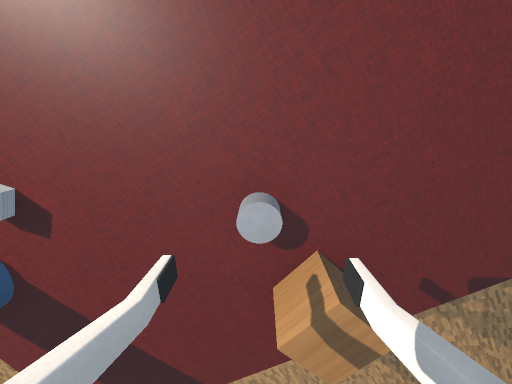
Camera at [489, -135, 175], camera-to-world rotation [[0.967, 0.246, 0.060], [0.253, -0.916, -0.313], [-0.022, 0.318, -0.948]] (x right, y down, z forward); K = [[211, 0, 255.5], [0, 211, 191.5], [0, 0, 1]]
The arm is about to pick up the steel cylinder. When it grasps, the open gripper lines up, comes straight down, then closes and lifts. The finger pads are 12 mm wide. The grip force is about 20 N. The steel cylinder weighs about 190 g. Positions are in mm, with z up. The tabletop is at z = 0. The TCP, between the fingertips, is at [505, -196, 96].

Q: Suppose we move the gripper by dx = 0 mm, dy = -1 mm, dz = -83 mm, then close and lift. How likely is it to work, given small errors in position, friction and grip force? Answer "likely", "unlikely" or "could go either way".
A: could go either way

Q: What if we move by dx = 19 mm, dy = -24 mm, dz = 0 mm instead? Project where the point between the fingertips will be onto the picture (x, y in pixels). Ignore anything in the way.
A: [284, 315]

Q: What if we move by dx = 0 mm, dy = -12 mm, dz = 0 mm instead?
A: [252, 289]

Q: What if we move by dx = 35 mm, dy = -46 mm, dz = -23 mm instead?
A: [294, 314]
